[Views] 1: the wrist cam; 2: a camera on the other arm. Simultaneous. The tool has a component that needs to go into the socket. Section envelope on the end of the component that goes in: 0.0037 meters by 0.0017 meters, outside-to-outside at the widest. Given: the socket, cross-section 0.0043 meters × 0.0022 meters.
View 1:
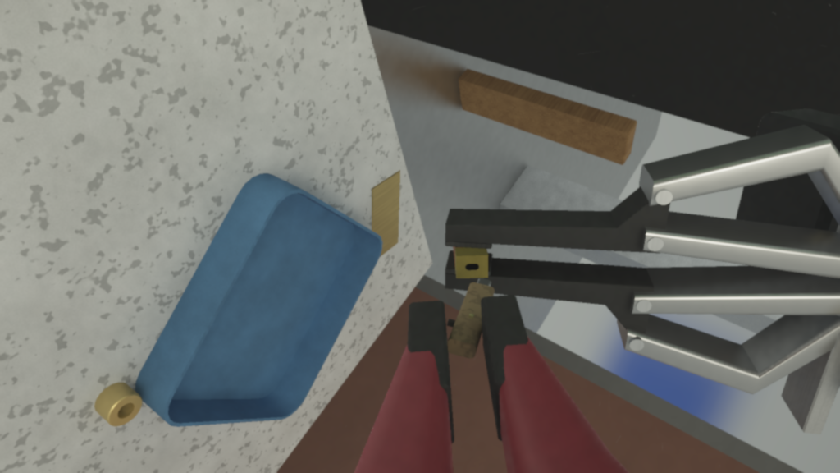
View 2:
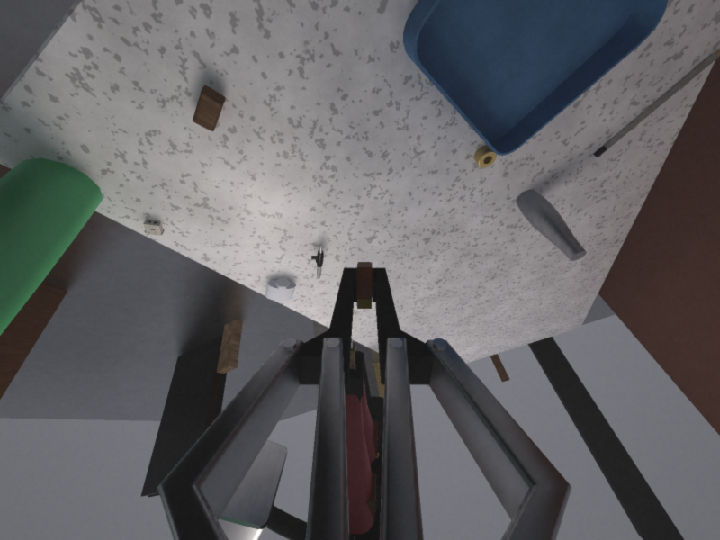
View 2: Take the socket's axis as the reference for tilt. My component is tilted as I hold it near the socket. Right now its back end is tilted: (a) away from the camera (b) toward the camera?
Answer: a

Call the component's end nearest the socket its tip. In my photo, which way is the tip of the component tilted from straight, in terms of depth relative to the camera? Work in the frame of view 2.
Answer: Toward the camera

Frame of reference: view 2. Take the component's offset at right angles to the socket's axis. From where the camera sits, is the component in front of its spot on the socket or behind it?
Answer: in front

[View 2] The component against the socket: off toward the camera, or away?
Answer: toward the camera

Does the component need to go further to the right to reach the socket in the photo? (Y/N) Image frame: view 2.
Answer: Y
